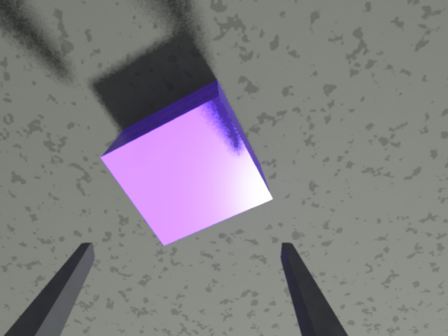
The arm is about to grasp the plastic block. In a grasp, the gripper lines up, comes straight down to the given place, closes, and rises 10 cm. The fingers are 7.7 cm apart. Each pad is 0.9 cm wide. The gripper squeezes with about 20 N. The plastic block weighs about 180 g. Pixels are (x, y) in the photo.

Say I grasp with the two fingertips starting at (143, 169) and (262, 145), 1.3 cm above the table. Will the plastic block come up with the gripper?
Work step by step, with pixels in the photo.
Way in: a finger hits the plastic block at (132, 201).
Answer: No
